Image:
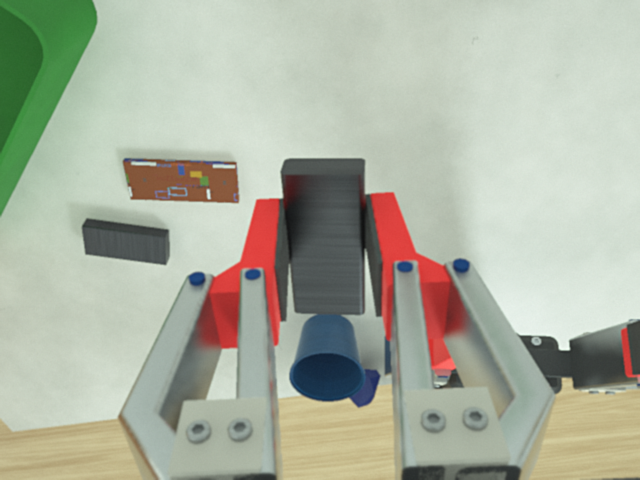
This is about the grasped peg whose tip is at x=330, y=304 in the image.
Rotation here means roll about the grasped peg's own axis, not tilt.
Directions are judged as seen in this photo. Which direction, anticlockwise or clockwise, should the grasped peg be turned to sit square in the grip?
anticlockwise
